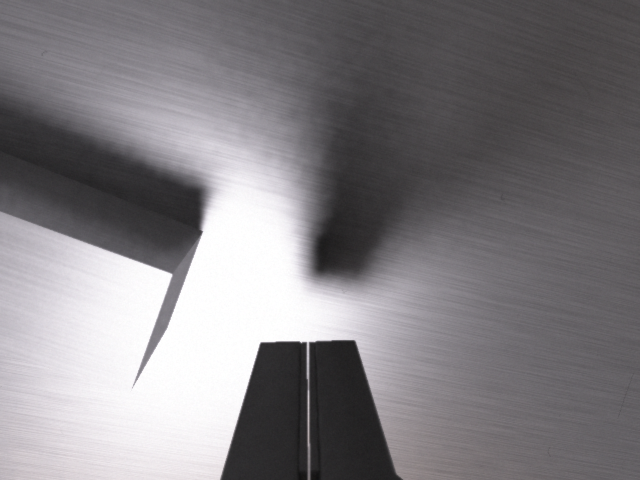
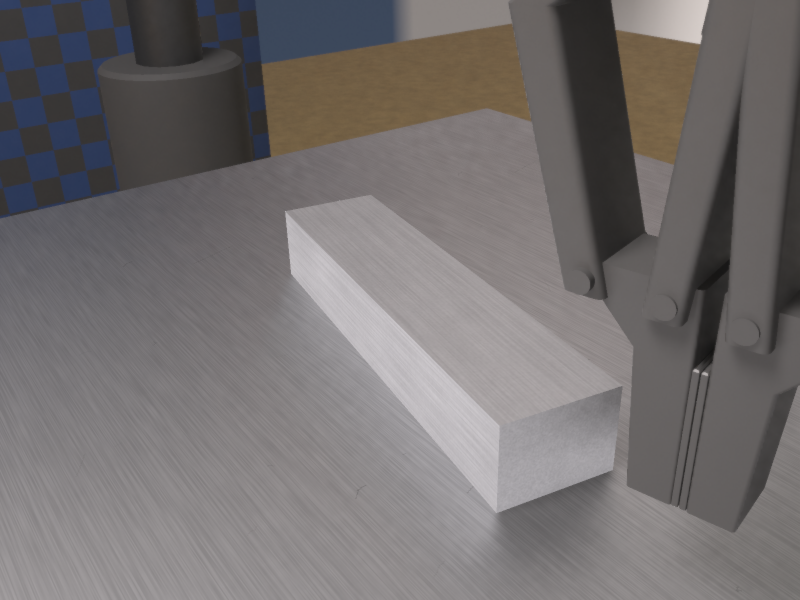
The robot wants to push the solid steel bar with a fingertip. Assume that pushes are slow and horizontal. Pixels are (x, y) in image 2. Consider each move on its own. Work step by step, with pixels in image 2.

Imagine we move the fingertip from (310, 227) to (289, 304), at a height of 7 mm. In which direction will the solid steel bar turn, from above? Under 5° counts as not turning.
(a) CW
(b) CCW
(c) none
Center of mass: (419, 317)
Looking along the push, its line passes 40 mm right of the center of mass.
Pushing on the right turns it counterclockwise.
Answer: b

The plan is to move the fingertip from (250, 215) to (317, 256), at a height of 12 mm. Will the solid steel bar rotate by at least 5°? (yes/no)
Center of mass: (419, 317)
The line of the push goes through the center of mass.
That leaves almost no lever to turn it.
Answer: no
